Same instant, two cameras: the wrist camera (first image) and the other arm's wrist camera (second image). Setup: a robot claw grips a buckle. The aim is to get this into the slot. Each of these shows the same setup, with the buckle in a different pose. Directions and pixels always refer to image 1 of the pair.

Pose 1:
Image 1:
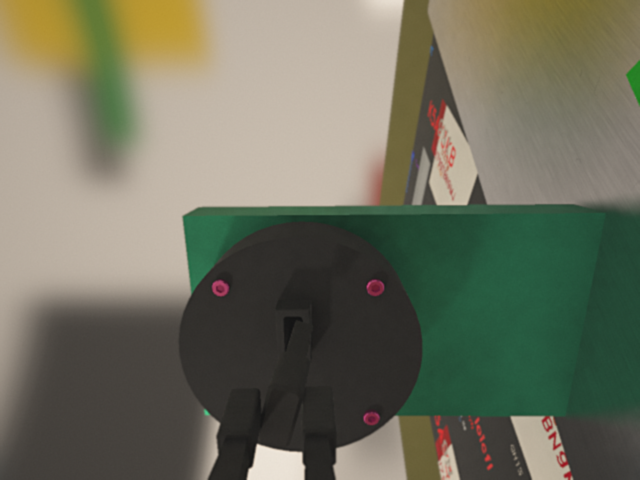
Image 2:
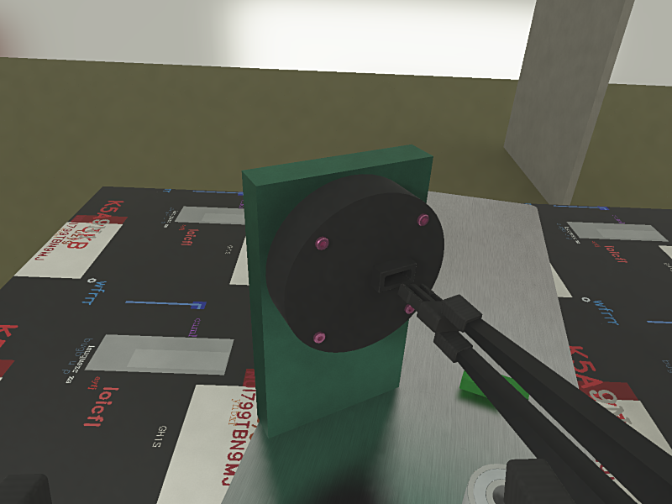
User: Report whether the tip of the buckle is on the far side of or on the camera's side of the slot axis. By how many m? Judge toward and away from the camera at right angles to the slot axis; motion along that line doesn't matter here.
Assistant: camera's side, 0.0039 m
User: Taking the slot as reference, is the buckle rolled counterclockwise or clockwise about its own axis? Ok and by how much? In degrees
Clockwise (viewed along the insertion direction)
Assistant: clockwise, 15 degrees
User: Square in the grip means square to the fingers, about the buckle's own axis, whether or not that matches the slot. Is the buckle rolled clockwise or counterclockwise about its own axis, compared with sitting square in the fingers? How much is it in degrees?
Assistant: clockwise, 15 degrees
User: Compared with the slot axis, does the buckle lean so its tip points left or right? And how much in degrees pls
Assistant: right, 4 degrees
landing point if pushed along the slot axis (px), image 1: [301, 329]
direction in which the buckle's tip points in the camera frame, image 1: [0.10, -0.29, 0.95]

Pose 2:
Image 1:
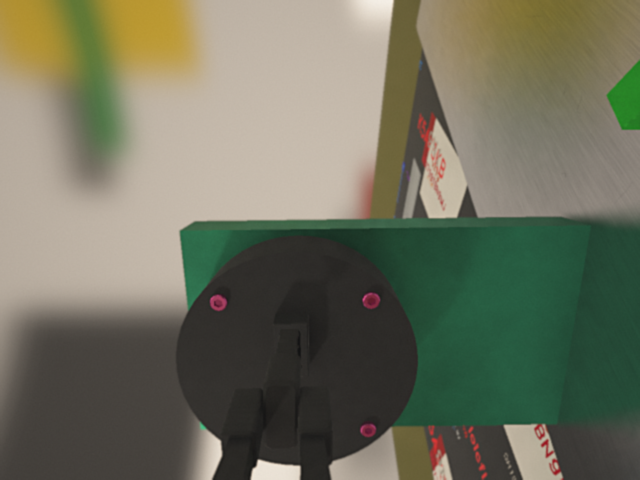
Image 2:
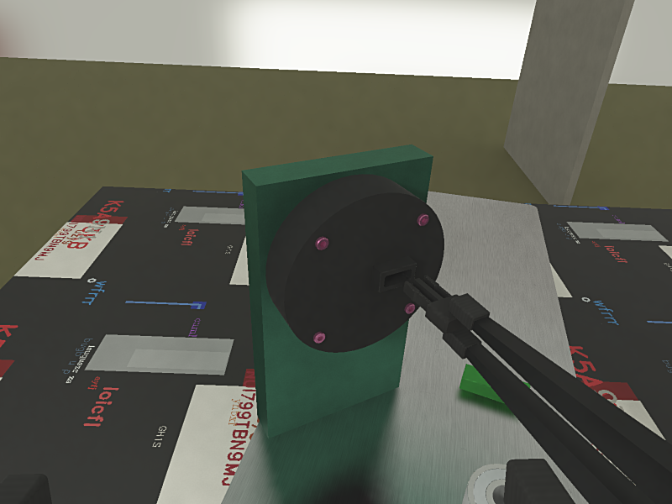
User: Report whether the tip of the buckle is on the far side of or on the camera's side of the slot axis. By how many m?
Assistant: camera's side, 0.0058 m
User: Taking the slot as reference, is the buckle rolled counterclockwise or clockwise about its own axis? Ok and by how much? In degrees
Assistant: clockwise, 2 degrees
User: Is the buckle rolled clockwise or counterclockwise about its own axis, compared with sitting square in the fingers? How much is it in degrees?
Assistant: clockwise, 2 degrees
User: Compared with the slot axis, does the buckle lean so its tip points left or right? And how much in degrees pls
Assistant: left, 1 degree
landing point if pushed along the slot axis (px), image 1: [290, 337]
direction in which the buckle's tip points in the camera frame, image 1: [-0.03, -0.19, 0.98]
